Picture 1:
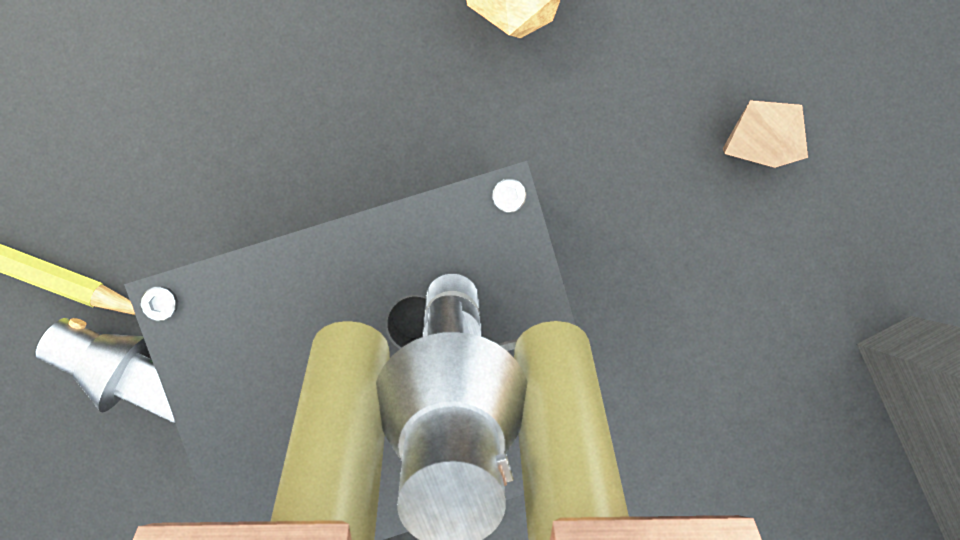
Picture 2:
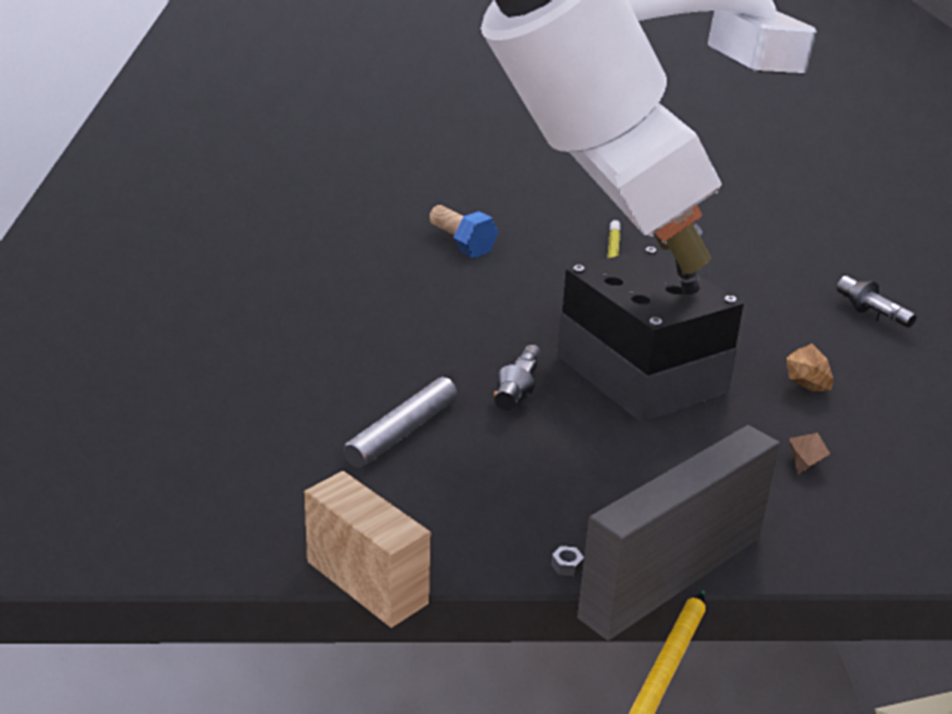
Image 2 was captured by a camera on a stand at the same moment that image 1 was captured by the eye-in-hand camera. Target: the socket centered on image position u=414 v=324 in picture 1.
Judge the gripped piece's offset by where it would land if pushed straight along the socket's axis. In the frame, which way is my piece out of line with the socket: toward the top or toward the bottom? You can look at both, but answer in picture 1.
top
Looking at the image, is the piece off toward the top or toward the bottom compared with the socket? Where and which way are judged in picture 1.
It's off toward the top of the image.
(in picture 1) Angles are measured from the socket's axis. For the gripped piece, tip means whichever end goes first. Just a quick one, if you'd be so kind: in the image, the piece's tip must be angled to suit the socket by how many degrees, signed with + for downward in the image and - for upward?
+16.7°
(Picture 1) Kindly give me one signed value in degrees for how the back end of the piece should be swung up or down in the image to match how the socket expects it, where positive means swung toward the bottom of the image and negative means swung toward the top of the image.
-16.7°
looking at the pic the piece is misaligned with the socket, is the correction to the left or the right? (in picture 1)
to the left
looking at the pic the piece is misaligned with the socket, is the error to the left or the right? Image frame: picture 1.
to the right
